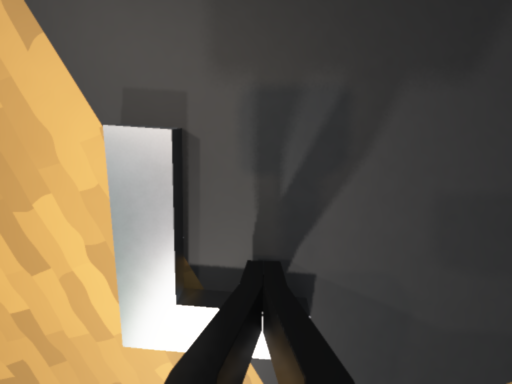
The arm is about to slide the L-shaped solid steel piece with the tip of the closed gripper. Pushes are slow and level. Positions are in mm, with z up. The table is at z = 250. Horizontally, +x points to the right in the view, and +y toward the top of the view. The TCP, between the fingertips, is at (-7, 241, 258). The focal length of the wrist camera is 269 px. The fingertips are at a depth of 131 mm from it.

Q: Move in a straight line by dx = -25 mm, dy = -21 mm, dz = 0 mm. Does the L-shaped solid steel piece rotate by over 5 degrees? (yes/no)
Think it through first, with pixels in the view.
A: The push goes from (263, 282) to (214, 317).
In the view, it goes mostly left.
The center of mass is at (186, 275).
The push's line passes below the center of mass.
Pushing left, below the center of mass, turns it clockwise.
Answer: yes
